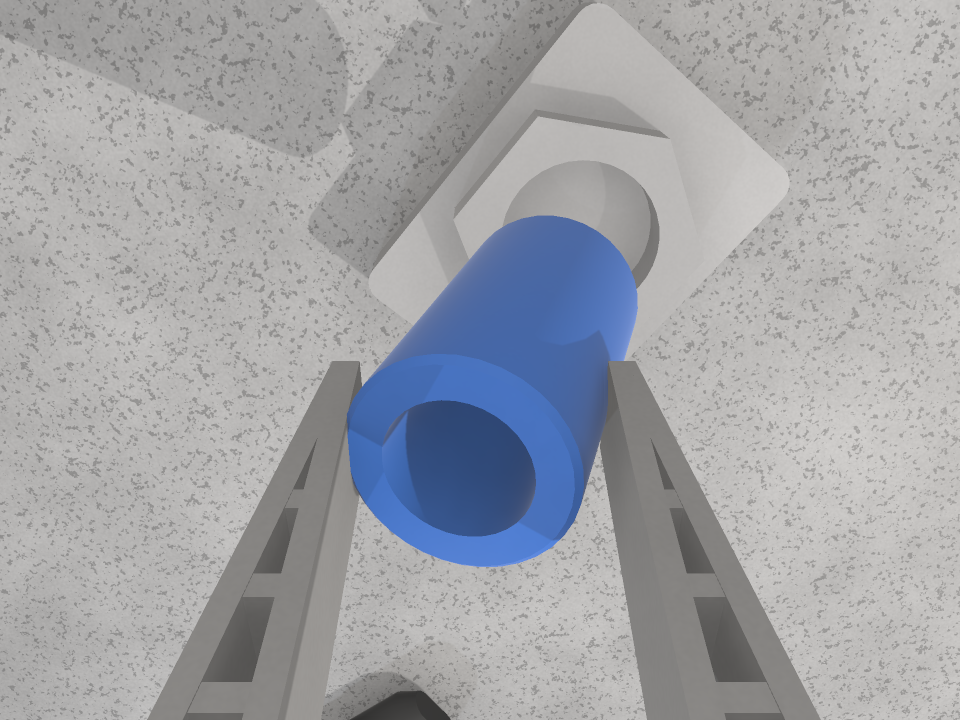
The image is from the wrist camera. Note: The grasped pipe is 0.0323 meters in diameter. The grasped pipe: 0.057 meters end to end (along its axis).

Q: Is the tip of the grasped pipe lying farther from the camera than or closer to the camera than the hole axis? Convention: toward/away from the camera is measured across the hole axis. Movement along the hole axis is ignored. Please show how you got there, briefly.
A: Tip at (549, 299), hole at (580, 240)
Gap along the axis ≈ 27.0 mm
Pushed straight in, it lands at (541, 257)
Its miss has a component of 5.5 px farther from the camera
Scale that way ≈ 4.52 px/mm
Offset = 5.5 / 4.52 = 1.2 mm
Answer: farther
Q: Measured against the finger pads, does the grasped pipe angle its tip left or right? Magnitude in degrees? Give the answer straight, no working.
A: right, 16°
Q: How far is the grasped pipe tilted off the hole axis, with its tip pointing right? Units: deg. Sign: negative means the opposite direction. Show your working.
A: Tip at (549, 299)
50 mm back along its center line: (473, 441)
If it were straight, that would be at (576, 427)
The difference has a component of 104.1 px left
At about 7.51 px/mm, that's 104.1 / 7.51 = 13.9 mm
Its tail end leans asin(13.9 / 50) = 16° that way, so its tip points right
Answer: 16
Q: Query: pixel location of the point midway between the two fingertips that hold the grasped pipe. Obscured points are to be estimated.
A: (483, 405)
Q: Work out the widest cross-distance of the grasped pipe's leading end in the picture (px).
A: 174 px
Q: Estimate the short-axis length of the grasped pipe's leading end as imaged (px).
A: 157 px
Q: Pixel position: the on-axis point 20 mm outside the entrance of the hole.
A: (590, 268)
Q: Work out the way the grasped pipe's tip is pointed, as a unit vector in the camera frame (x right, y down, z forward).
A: [0.27, -0.44, 0.85]
